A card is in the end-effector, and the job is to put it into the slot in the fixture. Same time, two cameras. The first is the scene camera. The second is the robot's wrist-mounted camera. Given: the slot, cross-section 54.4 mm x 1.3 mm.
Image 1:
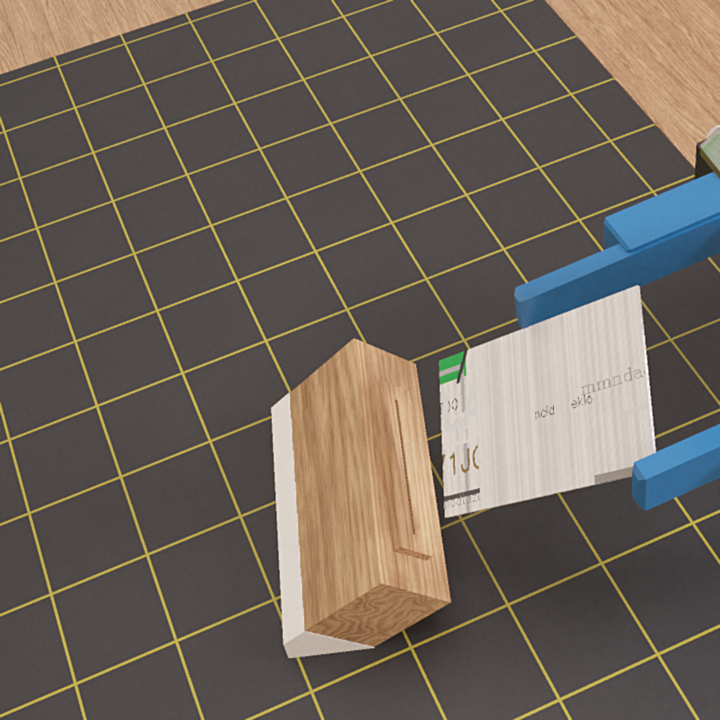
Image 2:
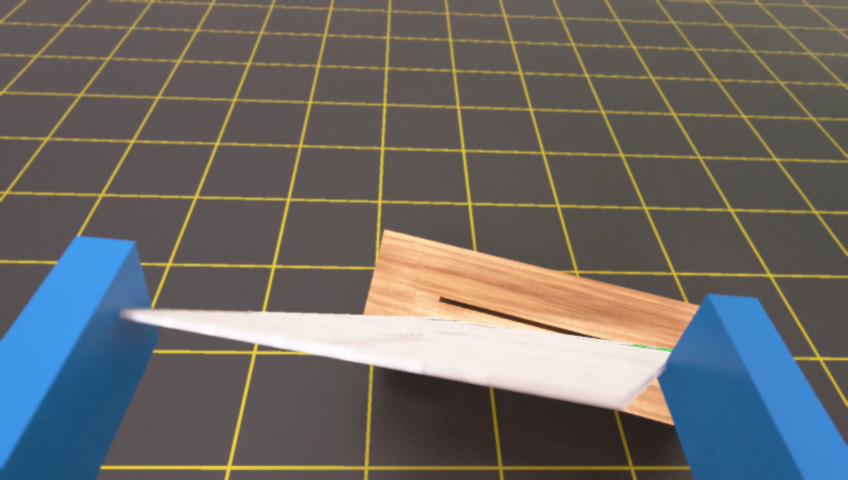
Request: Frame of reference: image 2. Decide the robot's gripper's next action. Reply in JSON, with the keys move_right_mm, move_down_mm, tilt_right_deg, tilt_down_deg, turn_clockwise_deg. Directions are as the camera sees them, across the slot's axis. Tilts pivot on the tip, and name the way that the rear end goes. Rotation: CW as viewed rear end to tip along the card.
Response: {"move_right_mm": 0.0, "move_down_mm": 0.0, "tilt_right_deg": 17, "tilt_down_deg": 5, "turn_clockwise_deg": 8}
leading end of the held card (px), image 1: (442, 437)
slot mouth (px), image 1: (405, 464)
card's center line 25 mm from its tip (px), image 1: (494, 421)
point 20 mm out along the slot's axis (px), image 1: (443, 436)
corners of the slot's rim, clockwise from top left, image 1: (395, 401), (398, 402), (415, 531), (412, 530)
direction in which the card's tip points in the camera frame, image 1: [-0.61, 0.25, 0.75]
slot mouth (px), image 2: (543, 326)
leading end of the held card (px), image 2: (546, 334)
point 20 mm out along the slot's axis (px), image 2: (547, 334)
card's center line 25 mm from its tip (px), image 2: (512, 335)
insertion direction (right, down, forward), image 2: [0.16, 0.06, 0.99]
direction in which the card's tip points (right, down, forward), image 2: [0.44, 0.13, 0.89]
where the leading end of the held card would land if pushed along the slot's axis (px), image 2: (542, 326)
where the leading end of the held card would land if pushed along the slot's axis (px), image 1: (405, 464)
